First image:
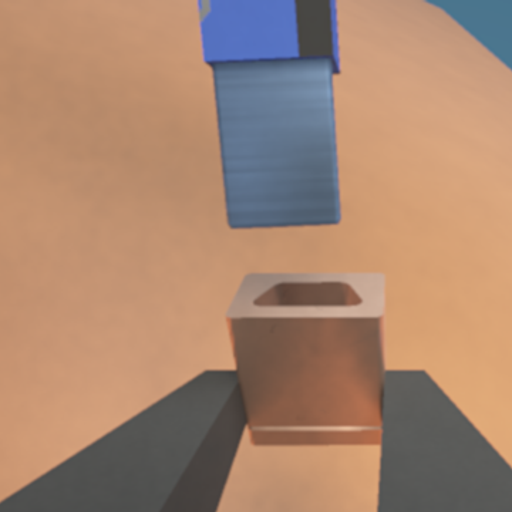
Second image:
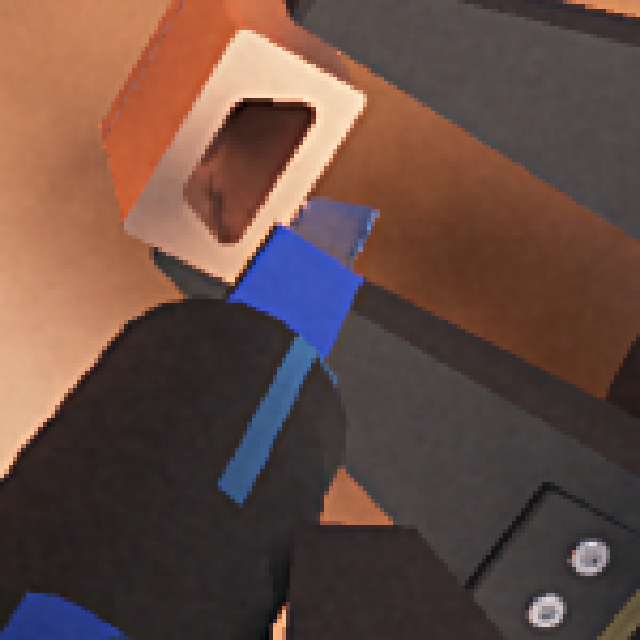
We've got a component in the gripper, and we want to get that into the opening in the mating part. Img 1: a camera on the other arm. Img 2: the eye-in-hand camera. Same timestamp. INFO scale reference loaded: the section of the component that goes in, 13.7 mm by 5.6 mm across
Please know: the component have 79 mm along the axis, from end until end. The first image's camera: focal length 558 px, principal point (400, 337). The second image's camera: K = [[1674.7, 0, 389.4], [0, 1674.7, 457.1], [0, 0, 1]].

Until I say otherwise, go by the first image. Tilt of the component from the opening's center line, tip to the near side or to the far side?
near side

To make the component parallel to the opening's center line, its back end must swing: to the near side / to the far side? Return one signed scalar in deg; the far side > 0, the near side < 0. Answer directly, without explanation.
-22

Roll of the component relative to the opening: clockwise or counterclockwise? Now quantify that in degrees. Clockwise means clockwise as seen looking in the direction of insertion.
0 deg

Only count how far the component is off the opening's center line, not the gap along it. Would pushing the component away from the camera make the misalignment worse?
No

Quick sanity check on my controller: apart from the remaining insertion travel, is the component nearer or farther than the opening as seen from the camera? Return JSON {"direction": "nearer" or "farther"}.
{"direction": "nearer"}

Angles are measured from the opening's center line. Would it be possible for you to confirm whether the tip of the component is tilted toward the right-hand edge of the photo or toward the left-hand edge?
It is tilted toward the left-hand edge.

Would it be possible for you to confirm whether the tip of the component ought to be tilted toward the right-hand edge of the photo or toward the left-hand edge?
It ought to be tilted toward the right-hand edge.
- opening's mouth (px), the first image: (309, 293)
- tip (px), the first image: (288, 226)
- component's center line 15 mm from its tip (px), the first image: (278, 98)
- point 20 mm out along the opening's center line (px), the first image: (295, 151)
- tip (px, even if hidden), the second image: (309, 256)
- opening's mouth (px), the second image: (243, 164)
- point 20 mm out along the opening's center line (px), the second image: (282, 264)
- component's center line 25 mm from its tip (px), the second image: (251, 357)
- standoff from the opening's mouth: 12.1 mm
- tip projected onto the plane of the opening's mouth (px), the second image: (284, 197)
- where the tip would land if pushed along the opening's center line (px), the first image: (298, 311)

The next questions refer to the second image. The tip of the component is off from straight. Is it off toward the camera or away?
away

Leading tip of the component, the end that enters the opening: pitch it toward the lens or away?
Toward the lens
